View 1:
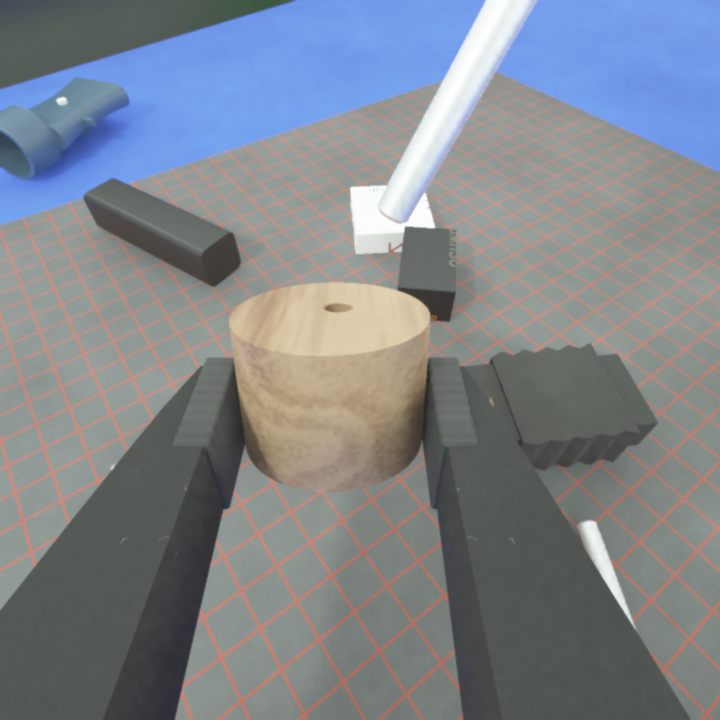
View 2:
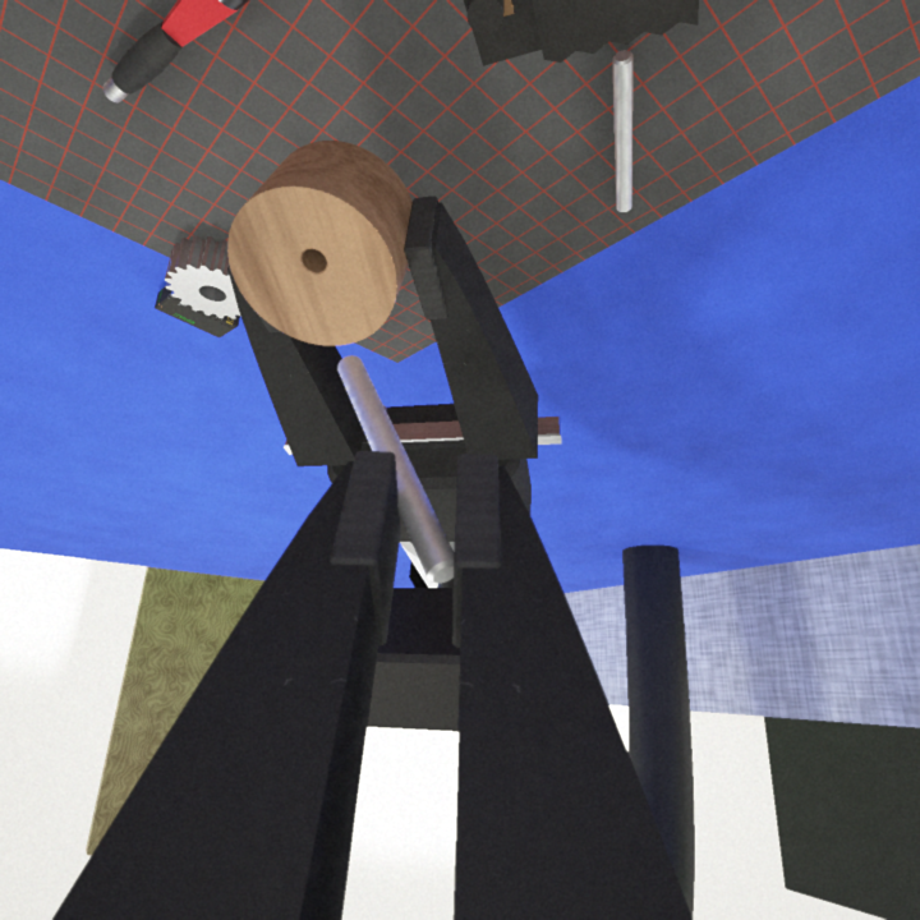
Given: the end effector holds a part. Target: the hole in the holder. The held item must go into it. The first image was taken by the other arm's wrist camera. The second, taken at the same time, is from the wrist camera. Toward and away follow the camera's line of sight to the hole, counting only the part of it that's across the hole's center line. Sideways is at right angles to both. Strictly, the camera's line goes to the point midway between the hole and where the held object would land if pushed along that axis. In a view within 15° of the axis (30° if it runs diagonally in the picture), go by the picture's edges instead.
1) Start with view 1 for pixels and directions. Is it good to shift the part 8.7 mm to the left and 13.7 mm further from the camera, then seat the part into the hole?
Not yet. Tilt the part's back end 27.9° to the left and 6.7° further from the camera, pivoting on its tip. Then make that move, and guide it straight in.
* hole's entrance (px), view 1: x=338, y=306
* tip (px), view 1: x=390, y=217
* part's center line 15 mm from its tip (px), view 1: x=446, y=116
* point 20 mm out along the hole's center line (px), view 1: x=335, y=197
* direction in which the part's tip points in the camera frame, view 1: [-0.47, 0.74, 0.49]
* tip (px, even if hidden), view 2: x=349, y=364
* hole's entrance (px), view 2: x=314, y=261
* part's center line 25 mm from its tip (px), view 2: x=386, y=445
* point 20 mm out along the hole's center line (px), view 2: x=284, y=311
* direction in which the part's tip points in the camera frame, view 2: [-0.38, -0.68, 0.63]
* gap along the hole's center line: 19.1 mm
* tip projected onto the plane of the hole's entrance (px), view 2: x=369, y=314
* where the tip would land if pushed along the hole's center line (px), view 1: x=387, y=335
